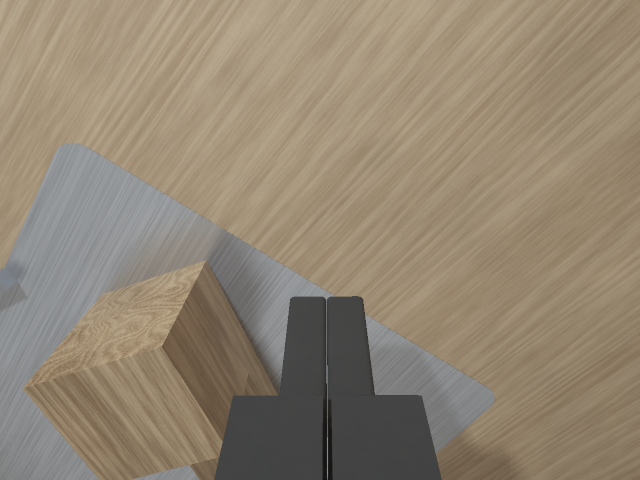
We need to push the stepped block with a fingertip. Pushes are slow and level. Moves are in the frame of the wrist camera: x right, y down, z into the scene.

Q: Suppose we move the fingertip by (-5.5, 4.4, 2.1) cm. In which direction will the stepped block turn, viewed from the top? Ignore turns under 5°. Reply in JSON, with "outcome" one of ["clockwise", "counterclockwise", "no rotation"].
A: {"outcome": "no rotation"}

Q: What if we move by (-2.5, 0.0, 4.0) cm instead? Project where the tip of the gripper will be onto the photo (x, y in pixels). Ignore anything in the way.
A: (271, 297)

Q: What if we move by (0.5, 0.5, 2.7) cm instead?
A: (337, 312)

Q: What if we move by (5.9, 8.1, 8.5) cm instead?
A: (430, 431)

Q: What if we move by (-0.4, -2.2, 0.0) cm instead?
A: (315, 253)

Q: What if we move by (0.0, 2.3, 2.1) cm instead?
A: (325, 358)

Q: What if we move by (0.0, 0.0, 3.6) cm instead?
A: (325, 298)

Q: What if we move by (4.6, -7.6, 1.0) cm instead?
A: (444, 113)

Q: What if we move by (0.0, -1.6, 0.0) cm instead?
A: (326, 268)
